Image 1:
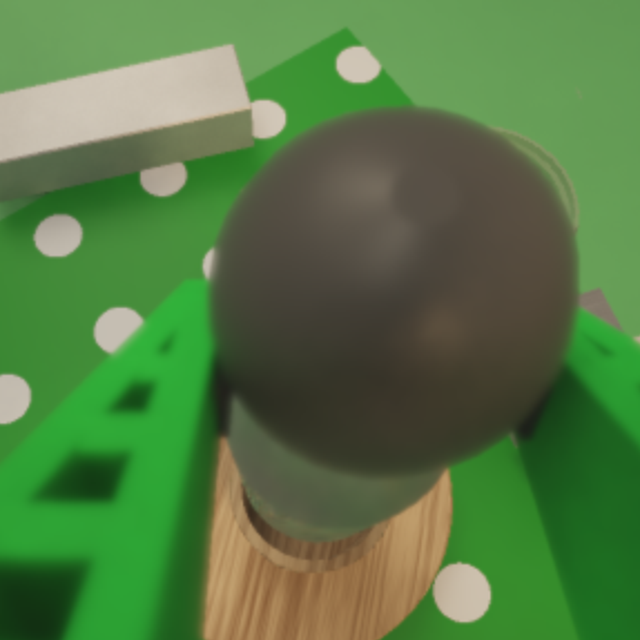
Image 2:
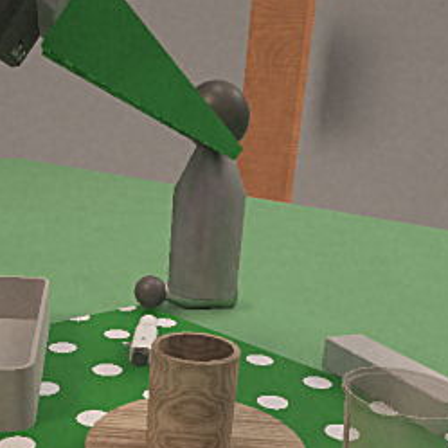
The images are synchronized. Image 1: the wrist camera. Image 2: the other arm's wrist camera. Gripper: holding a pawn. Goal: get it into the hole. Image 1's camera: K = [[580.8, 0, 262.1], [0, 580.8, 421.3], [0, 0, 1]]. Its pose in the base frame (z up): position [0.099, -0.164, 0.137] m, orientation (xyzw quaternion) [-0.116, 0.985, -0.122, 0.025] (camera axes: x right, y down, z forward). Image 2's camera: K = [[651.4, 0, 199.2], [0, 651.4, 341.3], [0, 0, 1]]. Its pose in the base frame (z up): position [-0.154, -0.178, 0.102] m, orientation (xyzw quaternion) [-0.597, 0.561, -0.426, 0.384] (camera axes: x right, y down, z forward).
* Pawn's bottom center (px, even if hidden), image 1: (317, 464)
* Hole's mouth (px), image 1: (312, 487)
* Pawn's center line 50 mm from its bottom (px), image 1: (353, 375)
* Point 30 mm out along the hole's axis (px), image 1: (323, 462)
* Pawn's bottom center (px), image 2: (201, 290)
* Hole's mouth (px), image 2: (195, 347)
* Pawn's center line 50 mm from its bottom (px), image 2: (212, 161)
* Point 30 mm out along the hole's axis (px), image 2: (201, 275)
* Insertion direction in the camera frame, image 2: [-0.08, 0.94, 0.34]
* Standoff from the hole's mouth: 23.6 mm
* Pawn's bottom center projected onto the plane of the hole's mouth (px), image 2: (197, 346)
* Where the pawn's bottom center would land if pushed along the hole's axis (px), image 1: (309, 483)
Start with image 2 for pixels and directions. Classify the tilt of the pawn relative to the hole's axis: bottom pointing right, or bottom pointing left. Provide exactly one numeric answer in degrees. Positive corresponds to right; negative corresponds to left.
0
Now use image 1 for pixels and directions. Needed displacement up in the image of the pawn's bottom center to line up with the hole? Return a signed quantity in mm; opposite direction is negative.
-0.8
